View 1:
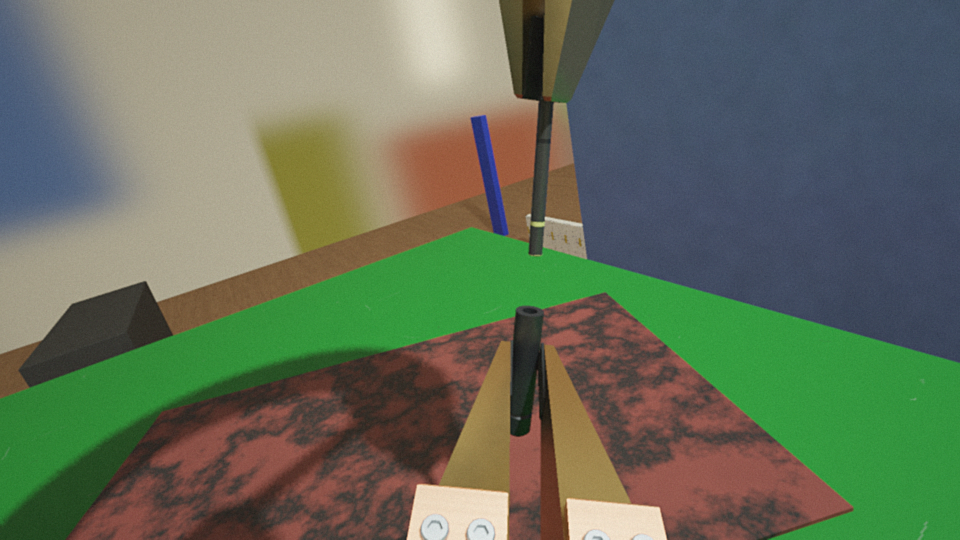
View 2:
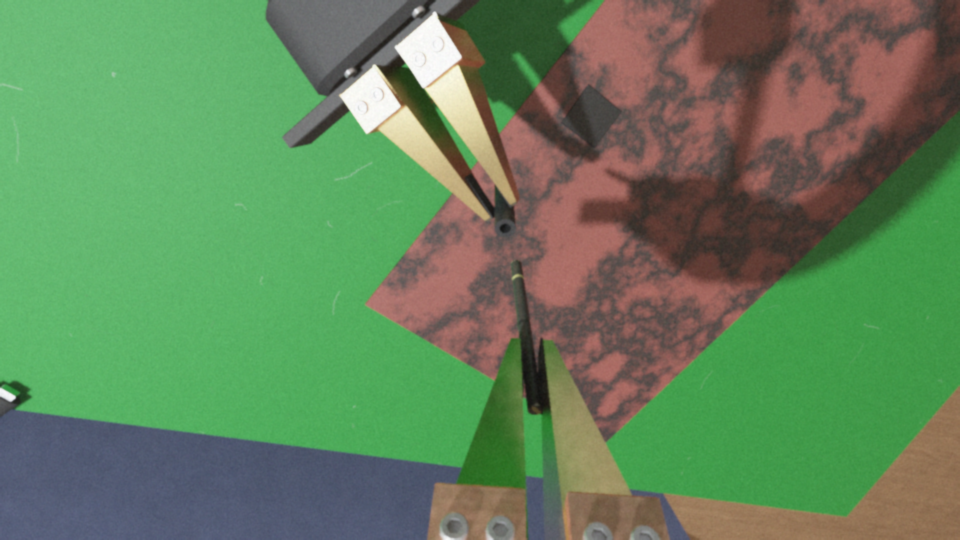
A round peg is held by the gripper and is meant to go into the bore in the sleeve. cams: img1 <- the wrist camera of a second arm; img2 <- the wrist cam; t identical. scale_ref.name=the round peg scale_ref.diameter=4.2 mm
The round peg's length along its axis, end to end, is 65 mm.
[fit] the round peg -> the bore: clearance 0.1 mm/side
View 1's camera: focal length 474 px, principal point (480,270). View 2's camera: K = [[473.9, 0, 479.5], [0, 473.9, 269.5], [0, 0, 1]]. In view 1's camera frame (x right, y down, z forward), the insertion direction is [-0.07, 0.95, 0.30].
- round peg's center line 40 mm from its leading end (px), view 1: (545,113)
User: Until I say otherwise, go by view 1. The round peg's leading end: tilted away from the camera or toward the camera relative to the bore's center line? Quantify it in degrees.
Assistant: toward, 1 degree
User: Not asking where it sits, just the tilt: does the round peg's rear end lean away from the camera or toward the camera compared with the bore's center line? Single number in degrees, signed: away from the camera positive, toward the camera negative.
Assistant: 1
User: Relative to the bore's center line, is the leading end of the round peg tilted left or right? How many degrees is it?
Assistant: right, 2 degrees
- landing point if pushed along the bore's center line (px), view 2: (514,241)
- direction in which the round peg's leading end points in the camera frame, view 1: [-0.04, 0.96, 0.28]
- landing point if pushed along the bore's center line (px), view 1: (530,301)
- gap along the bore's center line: 15.1 mm
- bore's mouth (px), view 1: (529,310)
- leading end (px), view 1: (535,254)
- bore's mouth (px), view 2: (505,228)
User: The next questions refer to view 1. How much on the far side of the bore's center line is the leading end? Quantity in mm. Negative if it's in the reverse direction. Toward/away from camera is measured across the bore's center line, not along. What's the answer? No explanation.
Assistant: 7.3
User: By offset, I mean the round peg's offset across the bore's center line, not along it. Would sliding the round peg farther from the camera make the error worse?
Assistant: Yes
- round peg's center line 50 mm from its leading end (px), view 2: (529,367)
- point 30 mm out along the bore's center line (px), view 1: (540,209)
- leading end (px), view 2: (516,264)
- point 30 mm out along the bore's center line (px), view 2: (506,275)
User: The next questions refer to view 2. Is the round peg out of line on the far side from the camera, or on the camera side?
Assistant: On the far side from the camera, 6.4 mm.
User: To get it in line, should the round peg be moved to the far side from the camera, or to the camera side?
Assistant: To the camera side, 6.4 mm.
